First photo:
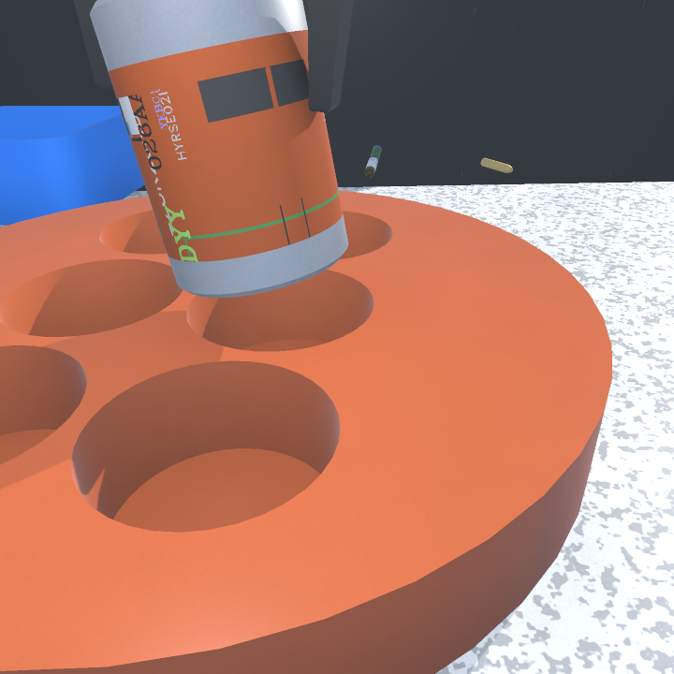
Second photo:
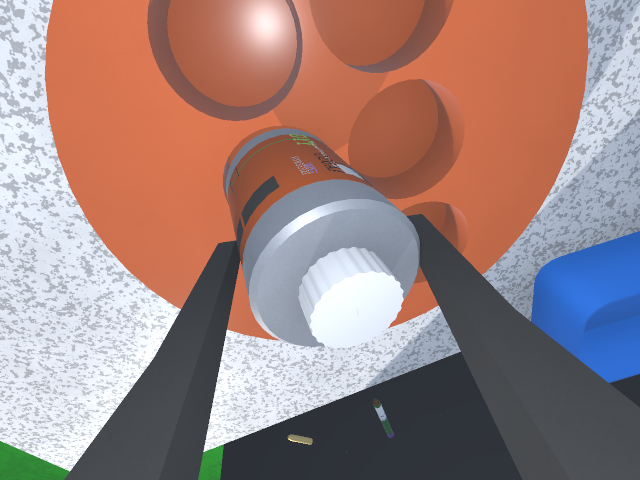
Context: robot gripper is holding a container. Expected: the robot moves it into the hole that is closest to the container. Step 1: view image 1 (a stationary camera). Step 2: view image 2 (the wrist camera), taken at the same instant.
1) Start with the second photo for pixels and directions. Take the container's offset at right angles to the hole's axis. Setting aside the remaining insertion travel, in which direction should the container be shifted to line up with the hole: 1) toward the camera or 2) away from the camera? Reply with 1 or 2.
2
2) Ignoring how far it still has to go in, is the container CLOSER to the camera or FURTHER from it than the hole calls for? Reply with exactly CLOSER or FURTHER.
CLOSER
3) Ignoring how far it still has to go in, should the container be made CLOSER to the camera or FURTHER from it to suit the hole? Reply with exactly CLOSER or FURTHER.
FURTHER
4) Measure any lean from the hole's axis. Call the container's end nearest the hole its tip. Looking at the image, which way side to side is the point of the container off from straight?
Left
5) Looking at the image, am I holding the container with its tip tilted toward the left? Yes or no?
Yes
